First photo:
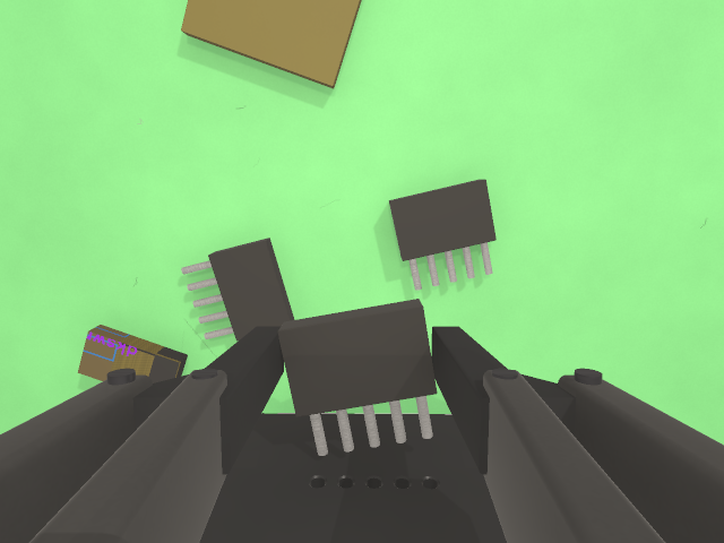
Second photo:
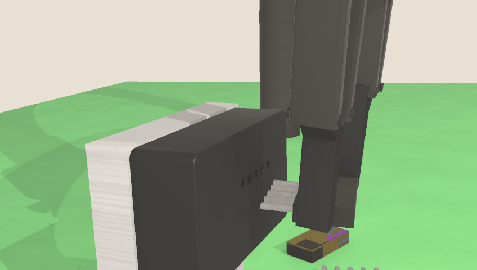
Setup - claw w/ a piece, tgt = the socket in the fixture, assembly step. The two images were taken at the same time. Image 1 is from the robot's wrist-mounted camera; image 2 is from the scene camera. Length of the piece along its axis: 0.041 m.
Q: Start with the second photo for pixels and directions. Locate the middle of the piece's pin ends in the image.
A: [267, 193]
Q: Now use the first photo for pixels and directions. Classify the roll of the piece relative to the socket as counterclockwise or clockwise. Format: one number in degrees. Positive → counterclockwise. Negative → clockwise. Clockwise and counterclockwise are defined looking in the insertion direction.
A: 1
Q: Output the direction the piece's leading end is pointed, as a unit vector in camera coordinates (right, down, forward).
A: [0.18, 0.97, 0.16]
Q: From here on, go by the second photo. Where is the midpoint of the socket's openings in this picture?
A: [256, 174]
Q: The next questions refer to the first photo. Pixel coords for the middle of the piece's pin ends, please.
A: [375, 444]
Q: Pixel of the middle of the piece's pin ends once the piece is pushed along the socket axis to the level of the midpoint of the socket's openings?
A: [375, 461]
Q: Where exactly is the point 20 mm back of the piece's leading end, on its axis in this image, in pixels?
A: [363, 383]
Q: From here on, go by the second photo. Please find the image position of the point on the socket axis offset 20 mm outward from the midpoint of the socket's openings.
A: [296, 177]
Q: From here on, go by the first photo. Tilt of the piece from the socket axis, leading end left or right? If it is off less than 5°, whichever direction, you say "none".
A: right
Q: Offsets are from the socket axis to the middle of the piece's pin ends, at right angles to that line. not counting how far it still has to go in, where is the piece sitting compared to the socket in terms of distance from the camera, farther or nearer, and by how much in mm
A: farther, 9.1 mm
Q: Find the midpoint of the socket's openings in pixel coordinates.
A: [374, 481]
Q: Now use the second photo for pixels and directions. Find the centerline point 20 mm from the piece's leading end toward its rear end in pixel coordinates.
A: [309, 197]
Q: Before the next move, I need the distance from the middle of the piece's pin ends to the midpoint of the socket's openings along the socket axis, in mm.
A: 5.8
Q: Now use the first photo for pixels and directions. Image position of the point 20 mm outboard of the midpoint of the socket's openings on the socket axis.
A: [374, 418]
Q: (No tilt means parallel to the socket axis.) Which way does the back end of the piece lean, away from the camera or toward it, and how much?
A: Away from the camera, 2 degrees.
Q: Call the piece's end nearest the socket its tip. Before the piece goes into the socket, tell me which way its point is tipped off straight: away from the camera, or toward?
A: Toward
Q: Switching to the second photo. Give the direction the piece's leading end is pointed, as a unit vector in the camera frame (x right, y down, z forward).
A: [-0.97, -0.06, 0.24]
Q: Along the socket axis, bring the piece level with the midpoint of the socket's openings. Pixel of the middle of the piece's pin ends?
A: [256, 192]
